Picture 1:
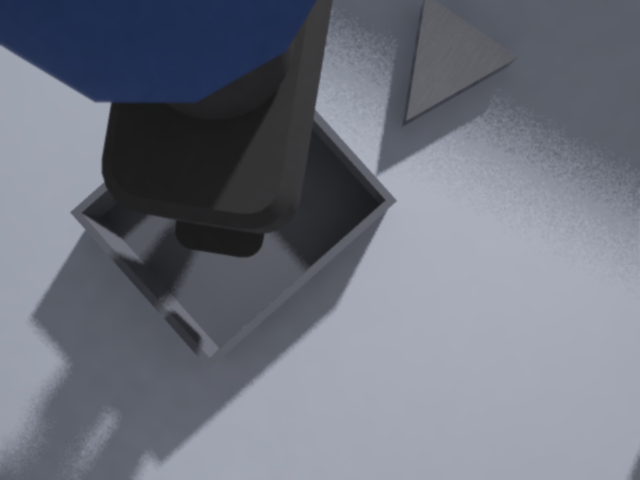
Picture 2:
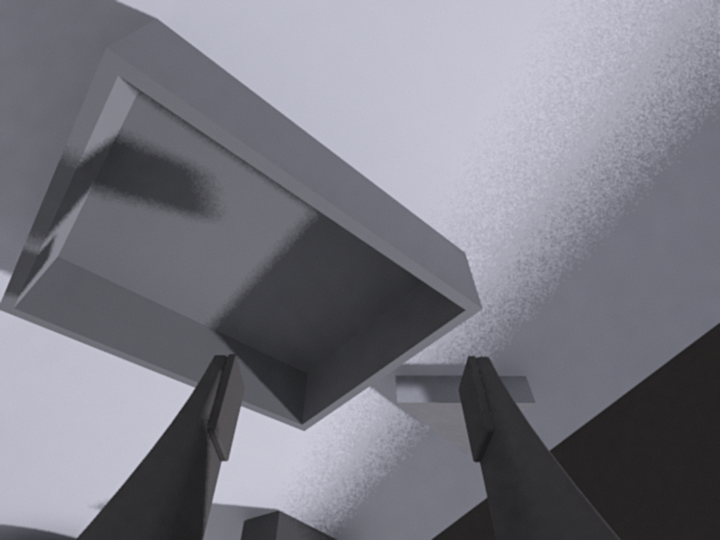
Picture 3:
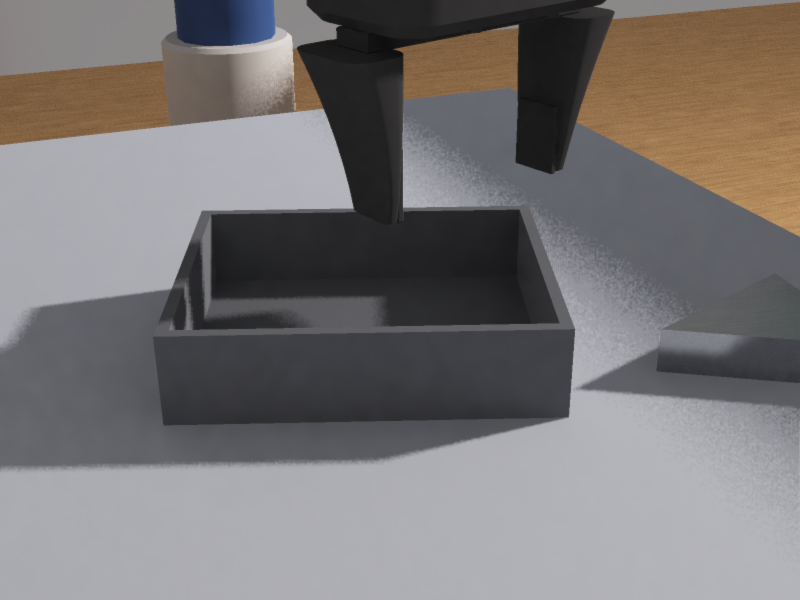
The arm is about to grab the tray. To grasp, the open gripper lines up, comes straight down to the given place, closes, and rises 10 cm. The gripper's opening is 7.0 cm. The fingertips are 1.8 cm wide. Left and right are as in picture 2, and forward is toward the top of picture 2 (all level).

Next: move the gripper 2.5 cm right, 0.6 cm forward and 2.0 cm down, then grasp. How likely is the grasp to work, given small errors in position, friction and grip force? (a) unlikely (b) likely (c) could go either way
c

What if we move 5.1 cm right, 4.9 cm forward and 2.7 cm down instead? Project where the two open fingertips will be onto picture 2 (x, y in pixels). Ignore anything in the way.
[405, 190] and [644, 193]

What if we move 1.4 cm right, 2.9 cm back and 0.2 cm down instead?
[293, 415] and [486, 416]
